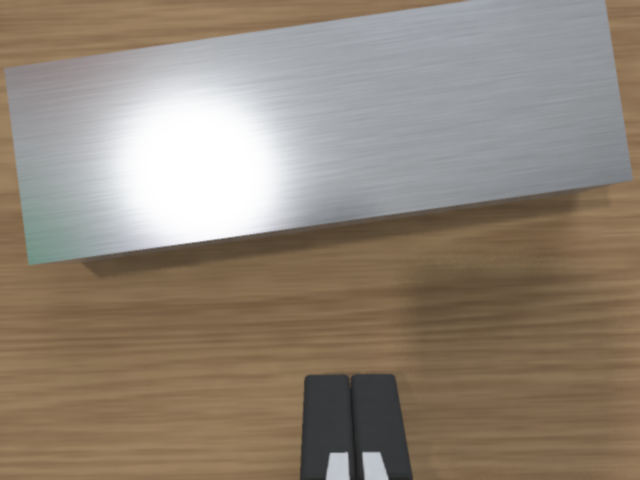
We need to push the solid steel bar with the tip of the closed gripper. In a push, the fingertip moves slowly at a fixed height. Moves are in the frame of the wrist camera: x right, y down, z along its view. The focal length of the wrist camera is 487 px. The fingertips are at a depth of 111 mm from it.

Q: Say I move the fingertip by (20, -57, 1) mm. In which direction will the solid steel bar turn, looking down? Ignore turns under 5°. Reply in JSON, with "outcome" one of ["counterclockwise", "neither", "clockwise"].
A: {"outcome": "counterclockwise"}

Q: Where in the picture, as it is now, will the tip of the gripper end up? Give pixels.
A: (434, 147)

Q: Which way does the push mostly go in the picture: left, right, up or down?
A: up
